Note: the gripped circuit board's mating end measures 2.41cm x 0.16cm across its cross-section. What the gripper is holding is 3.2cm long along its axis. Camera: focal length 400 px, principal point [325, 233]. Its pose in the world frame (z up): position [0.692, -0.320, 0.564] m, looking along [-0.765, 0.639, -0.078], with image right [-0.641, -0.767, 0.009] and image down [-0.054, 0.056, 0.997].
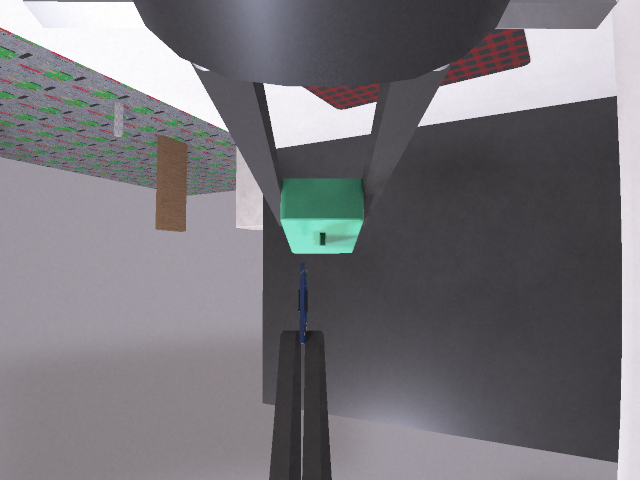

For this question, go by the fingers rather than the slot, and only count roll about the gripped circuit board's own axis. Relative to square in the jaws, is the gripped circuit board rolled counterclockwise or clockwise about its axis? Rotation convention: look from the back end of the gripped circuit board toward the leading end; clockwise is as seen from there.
Clockwise
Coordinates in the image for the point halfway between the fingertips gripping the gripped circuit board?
[303, 330]
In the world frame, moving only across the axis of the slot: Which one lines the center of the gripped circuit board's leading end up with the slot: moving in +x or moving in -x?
-x
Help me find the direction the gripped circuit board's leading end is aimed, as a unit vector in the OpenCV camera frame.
[0.00, -0.96, 0.27]
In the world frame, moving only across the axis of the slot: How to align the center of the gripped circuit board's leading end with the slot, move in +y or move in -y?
-y
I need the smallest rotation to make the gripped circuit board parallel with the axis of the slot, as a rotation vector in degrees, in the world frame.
[-1, -1, 0]
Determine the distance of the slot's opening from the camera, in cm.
17.4 cm
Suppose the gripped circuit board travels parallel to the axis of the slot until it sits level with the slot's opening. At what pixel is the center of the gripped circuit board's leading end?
[304, 240]
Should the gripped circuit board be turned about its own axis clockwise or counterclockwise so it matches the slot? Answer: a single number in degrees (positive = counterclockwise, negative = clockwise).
-1
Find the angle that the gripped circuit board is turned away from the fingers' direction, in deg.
2 degrees
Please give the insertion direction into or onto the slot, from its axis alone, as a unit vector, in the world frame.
[-0.13, 0.11, -0.99]
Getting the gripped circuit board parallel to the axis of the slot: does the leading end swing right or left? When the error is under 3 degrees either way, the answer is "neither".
neither
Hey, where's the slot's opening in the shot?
[322, 239]
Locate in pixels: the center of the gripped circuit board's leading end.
[304, 268]
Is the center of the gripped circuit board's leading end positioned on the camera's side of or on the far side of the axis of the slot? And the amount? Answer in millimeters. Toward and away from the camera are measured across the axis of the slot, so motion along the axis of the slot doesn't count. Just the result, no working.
Far side, 2.2 mm
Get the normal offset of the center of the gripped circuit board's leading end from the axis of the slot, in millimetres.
8.4 mm
